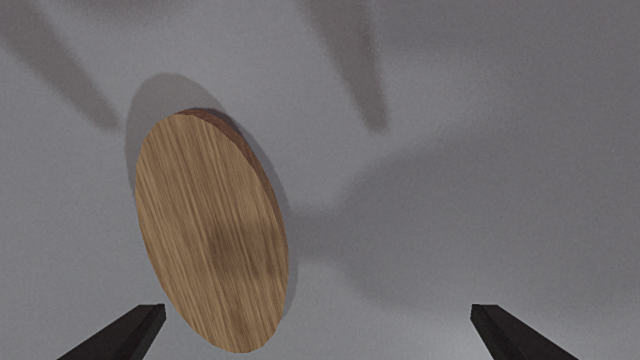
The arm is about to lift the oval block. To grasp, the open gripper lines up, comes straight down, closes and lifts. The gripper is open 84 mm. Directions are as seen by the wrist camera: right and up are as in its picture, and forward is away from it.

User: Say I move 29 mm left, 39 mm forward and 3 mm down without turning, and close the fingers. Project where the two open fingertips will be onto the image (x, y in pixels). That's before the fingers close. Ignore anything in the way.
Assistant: [129, 284] and [354, 284]

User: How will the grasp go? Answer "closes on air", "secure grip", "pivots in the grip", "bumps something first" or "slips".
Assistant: secure grip
